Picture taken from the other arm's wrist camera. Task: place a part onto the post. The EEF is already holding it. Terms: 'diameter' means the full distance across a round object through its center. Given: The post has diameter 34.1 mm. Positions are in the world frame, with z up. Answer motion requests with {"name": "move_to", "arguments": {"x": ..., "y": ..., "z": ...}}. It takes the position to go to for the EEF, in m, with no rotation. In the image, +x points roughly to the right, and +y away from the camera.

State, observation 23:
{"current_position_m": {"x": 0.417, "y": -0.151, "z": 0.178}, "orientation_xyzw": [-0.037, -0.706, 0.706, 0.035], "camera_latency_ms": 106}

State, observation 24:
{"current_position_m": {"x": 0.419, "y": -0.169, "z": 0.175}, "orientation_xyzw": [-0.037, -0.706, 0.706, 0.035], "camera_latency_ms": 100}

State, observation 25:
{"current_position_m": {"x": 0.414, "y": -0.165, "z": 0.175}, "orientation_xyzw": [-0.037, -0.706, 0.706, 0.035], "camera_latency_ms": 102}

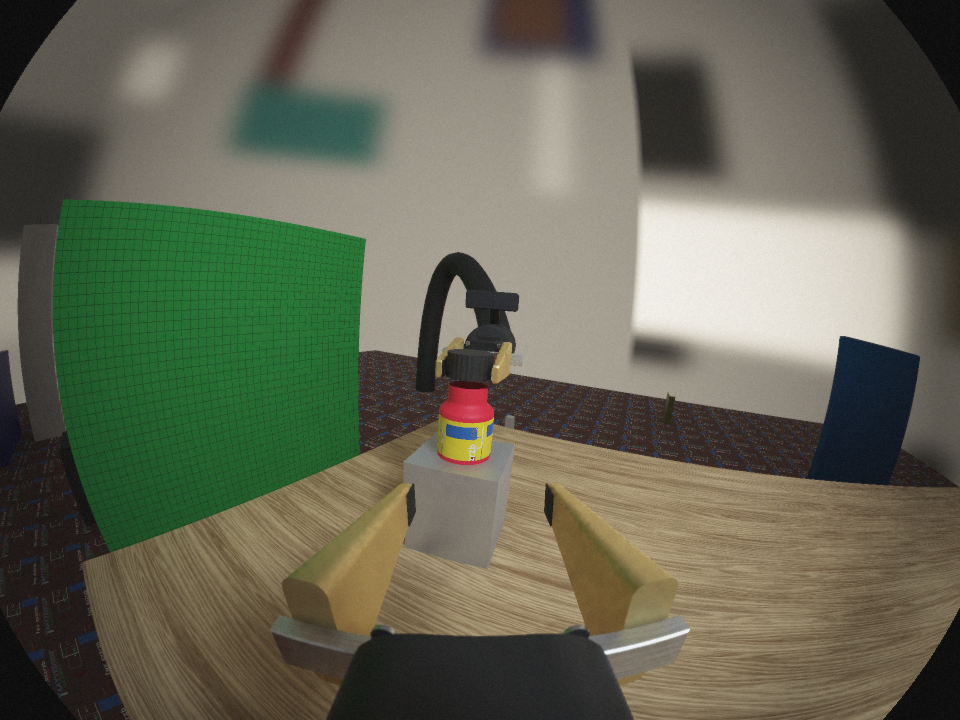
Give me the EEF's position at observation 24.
{"x": 0.419, "y": -0.169, "z": 0.175}

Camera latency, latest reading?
102 ms
